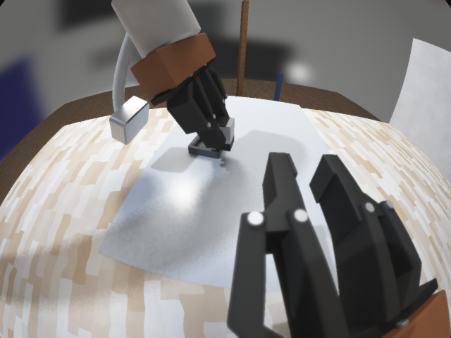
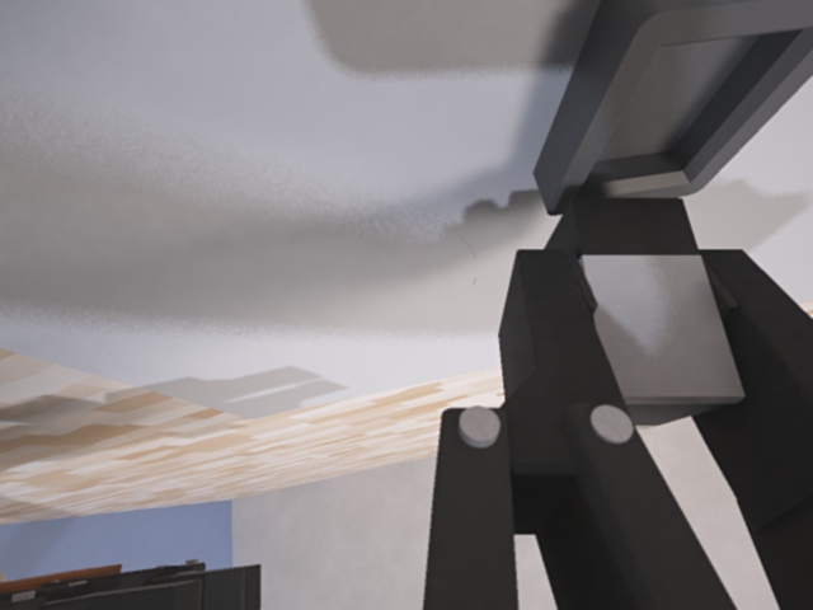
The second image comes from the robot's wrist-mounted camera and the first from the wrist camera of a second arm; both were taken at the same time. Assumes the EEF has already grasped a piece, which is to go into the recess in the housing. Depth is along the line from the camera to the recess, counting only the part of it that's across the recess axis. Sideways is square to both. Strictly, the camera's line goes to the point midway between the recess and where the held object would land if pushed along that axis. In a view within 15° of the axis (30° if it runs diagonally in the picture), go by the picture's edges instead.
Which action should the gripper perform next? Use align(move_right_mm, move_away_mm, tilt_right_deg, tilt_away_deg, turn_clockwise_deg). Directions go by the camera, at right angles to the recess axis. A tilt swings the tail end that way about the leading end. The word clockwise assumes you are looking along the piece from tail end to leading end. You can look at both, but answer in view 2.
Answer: align(20.1, -13.0, 8, 6, 0)
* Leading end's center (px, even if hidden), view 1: (221, 144)
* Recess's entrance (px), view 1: (207, 142)
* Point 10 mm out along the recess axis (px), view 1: (207, 136)
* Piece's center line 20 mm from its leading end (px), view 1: (220, 132)
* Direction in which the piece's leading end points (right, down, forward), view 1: [0.02, 0.62, 0.78]
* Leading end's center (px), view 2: (595, 237)
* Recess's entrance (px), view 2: (678, 129)
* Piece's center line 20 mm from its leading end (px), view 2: (613, 326)
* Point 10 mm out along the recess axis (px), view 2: (704, 175)
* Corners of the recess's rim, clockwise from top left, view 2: (667, 56), (810, 38), (686, 178), (585, 193)
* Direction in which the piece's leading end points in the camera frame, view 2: [0.00, -0.91, 0.41]
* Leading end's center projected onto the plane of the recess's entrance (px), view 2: (584, 212)
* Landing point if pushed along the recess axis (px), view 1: (221, 148)
